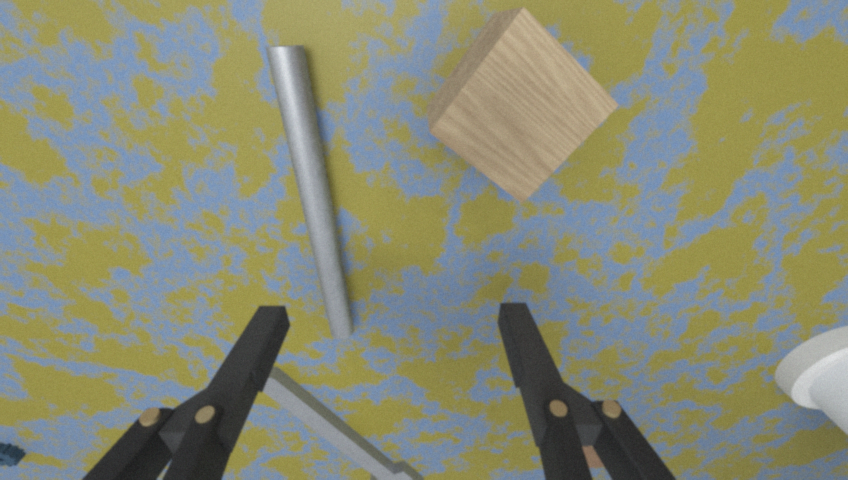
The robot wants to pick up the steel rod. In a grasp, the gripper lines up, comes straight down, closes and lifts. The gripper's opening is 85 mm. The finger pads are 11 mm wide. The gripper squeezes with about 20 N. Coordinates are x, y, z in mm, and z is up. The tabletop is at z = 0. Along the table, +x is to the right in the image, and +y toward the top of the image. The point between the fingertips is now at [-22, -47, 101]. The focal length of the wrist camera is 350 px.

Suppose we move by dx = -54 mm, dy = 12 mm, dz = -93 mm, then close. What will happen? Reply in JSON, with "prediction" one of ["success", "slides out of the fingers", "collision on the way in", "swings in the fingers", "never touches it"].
{"prediction": "success"}

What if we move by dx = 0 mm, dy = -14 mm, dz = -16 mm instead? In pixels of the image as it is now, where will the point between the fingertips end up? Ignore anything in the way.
[397, 312]

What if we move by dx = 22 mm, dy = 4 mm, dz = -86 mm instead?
[437, 209]

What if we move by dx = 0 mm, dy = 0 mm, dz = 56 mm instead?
[382, 461]

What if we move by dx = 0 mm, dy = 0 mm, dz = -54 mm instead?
[399, 244]

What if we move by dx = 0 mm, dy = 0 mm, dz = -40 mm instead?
[398, 257]

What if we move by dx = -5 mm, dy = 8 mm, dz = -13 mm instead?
[383, 278]

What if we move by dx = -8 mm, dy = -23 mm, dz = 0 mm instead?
[378, 354]
